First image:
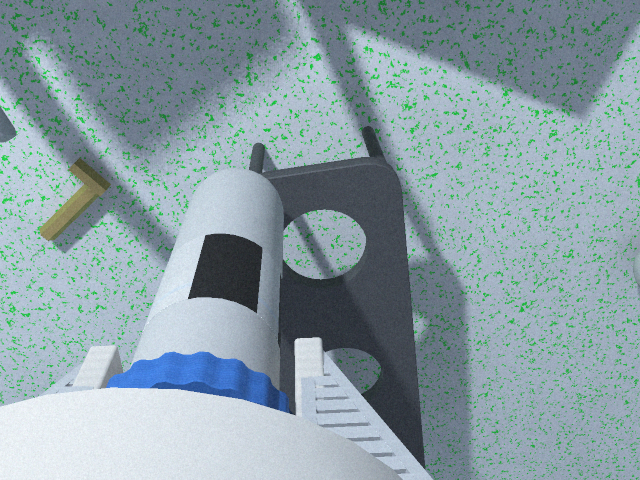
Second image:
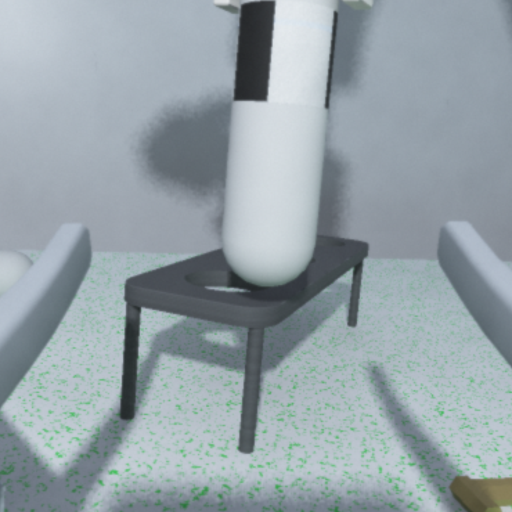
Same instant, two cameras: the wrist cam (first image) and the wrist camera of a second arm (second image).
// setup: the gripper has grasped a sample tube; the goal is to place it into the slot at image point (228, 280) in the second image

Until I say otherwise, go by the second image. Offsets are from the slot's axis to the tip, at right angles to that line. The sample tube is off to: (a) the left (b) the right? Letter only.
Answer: b

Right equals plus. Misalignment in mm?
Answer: 11.7 mm

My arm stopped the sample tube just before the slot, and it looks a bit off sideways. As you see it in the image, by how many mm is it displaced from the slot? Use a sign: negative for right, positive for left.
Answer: -11.7 mm

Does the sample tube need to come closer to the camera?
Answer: No.
